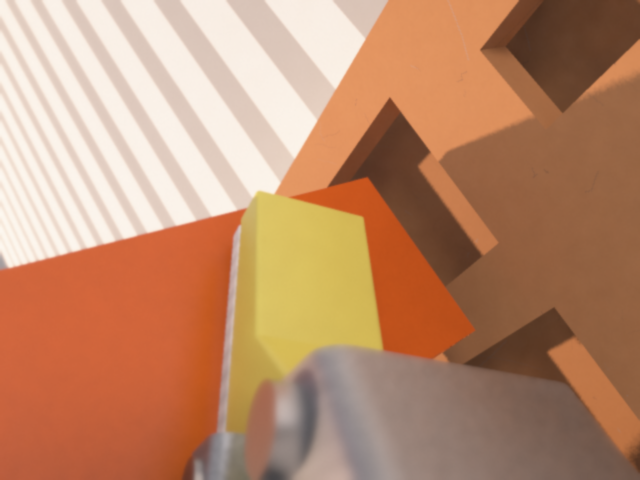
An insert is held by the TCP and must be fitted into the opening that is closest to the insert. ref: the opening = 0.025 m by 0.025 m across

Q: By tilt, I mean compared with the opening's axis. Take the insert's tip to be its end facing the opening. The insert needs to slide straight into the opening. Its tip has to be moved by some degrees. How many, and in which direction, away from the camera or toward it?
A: 5.2 degrees, toward the camera.
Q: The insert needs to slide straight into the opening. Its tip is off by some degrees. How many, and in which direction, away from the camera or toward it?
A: 5.2 degrees, away from the camera.
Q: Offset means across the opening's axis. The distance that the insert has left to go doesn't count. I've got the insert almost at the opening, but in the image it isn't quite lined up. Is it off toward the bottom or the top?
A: bottom
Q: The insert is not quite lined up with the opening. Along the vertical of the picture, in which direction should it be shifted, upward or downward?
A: Upward
